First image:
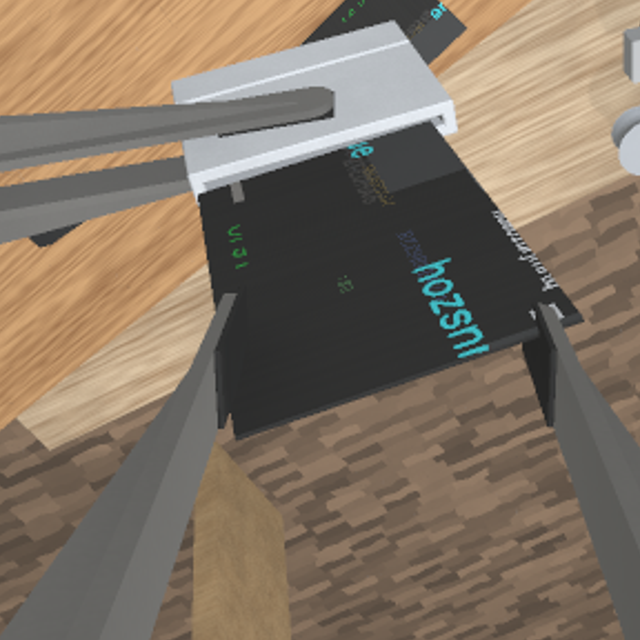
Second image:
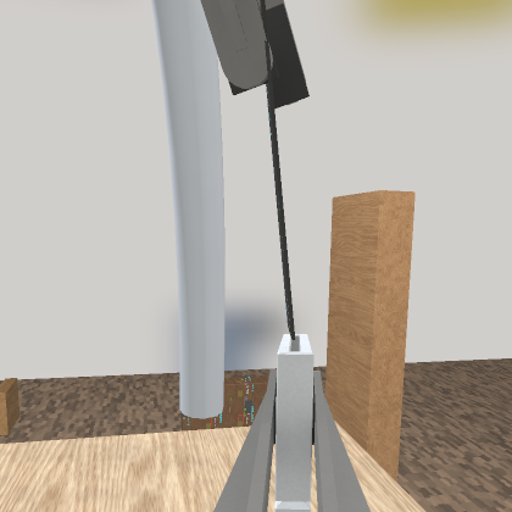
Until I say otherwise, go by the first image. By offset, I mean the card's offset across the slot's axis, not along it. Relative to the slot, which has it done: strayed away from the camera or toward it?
toward
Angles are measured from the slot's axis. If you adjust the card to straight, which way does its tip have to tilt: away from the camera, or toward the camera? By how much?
Toward the camera, 6 degrees
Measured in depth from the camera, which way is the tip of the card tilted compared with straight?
Away from the camera
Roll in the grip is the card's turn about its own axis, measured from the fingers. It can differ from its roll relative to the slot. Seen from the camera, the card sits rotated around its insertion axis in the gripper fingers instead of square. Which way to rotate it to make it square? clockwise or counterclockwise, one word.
clockwise
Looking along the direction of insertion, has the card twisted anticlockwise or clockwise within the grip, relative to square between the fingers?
anticlockwise
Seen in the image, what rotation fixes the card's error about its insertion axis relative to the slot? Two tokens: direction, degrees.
clockwise 2
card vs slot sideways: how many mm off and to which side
2.7 mm, left
